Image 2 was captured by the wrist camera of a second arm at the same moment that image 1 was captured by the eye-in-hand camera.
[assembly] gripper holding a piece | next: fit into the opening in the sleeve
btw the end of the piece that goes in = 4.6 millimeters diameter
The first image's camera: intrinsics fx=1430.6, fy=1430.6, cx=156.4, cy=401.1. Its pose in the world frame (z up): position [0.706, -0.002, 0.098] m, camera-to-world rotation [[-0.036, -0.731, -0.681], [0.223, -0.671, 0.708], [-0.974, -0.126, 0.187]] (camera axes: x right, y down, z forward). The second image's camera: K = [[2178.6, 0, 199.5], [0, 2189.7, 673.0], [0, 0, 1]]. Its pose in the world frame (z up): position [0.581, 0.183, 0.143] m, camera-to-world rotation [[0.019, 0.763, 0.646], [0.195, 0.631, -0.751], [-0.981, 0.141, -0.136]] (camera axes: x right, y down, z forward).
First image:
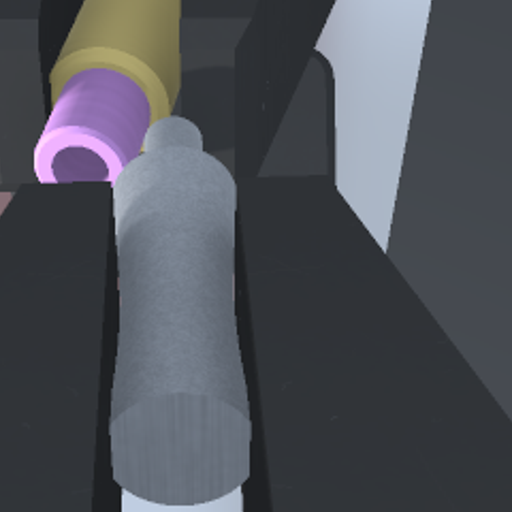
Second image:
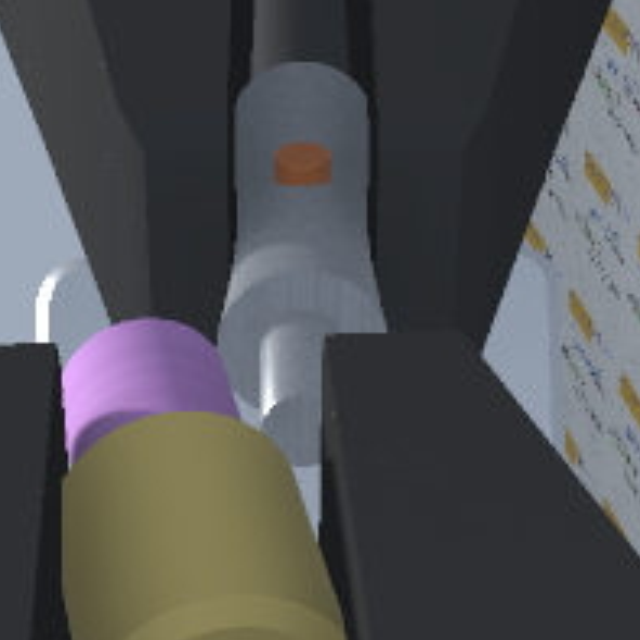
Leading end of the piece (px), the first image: (173, 140)
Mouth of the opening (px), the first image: (80, 170)
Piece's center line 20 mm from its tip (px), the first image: (176, 295)
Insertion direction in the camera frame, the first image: [0.19, -0.69, 0.70]
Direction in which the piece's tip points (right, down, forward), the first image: [0.00, -0.66, 0.75]
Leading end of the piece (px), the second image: (302, 431)
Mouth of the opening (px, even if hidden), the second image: (141, 388)
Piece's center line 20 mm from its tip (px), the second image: (302, 246)
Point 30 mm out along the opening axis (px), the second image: (66, 104)
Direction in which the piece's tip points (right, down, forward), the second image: [-0.03, 0.63, -0.78]
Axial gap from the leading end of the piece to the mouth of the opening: 3 mm
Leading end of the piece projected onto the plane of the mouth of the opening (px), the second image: (314, 463)
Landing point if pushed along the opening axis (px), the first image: (179, 121)
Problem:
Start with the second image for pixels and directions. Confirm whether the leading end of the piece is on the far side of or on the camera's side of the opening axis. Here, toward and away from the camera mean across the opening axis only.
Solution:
Far side
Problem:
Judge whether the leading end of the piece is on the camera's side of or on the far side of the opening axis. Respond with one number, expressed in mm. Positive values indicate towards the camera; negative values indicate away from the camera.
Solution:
-8
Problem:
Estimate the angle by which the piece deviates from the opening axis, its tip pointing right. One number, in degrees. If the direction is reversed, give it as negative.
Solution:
-11
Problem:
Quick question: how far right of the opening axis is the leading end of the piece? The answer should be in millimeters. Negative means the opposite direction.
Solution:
+7
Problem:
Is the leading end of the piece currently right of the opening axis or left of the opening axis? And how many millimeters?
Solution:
7 mm right
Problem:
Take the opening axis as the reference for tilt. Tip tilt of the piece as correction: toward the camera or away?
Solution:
As correction, the tip should be tilted 5° away from the camera.
